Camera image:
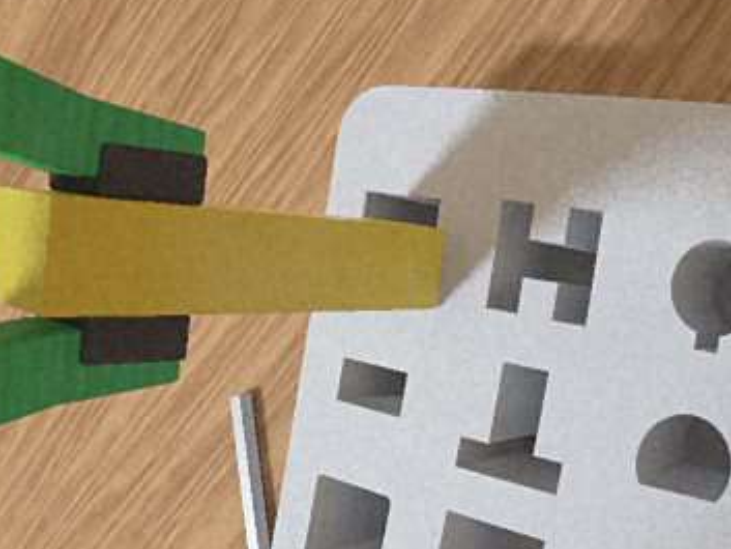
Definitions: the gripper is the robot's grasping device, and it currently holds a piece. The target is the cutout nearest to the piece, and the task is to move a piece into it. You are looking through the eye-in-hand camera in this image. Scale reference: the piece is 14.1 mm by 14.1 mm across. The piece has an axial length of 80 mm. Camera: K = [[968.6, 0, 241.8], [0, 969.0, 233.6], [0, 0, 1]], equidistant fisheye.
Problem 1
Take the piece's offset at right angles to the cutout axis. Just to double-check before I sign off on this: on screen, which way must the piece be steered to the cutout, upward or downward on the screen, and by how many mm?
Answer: Upward, 4.1 mm

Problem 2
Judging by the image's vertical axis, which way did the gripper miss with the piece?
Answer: Down

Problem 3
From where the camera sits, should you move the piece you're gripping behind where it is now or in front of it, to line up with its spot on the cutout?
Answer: Behind

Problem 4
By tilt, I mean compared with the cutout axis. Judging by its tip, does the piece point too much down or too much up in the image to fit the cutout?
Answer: up

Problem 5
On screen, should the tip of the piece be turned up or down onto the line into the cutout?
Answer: down

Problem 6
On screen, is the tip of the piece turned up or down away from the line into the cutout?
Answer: up

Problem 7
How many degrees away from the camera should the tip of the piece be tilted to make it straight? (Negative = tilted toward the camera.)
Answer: 3°

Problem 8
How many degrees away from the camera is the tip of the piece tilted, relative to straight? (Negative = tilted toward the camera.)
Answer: -3°

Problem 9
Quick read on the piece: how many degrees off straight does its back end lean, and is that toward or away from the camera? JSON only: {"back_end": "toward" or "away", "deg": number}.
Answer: {"back_end": "away", "deg": 3}
